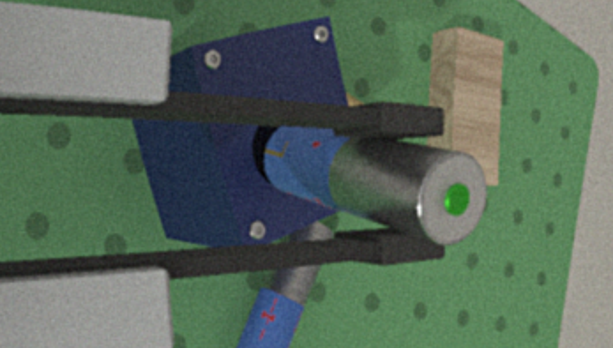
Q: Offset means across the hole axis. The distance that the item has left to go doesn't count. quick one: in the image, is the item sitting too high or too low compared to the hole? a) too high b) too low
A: b
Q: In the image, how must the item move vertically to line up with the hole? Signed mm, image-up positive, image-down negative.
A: +2.7 mm
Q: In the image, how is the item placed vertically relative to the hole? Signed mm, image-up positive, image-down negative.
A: -2.7 mm
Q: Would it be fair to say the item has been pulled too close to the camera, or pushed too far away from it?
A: pulled
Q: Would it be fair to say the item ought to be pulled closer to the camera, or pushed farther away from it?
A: pushed
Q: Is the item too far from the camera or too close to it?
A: Too close to the camera, by 3.8 mm.
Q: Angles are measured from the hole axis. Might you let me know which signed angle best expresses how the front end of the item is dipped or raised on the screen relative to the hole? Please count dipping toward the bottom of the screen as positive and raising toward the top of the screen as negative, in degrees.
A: -9°
